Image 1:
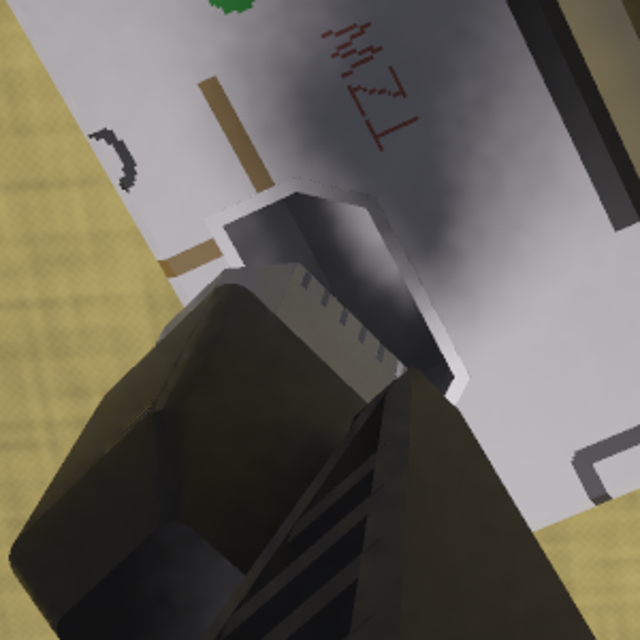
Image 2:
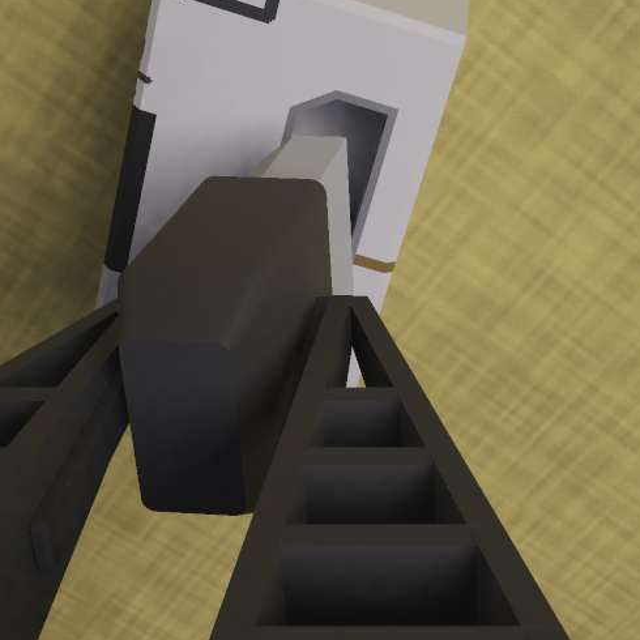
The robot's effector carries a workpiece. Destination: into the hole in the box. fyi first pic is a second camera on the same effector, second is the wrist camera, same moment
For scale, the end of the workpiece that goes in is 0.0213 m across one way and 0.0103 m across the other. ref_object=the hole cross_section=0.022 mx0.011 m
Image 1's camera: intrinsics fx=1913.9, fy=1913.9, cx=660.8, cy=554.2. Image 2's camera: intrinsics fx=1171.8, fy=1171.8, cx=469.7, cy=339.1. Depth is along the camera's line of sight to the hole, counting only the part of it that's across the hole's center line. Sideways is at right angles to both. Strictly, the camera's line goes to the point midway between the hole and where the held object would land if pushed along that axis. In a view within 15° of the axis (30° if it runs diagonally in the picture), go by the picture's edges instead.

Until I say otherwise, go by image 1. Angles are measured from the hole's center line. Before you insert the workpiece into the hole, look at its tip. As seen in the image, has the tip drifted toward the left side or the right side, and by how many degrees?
The left side, 3.2 degrees
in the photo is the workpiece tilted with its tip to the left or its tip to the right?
left
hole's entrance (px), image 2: (324, 180)
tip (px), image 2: (308, 222)
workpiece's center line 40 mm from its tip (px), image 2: (211, 384)
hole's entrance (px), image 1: (350, 320)
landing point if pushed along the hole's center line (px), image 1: (354, 319)
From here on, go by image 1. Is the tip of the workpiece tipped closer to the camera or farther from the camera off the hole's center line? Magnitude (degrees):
farther, 3.9°
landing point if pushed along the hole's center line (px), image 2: (322, 179)
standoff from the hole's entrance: 14.1 mm
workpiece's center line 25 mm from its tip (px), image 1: (286, 509)
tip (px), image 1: (323, 380)
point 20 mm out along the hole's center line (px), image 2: (304, 242)
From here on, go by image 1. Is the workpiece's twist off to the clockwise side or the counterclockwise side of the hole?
counterclockwise
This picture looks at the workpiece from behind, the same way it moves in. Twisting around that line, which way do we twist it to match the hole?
Clockwise.
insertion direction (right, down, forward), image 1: [0.01, -0.43, 0.90]
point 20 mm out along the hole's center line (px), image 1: (305, 411)
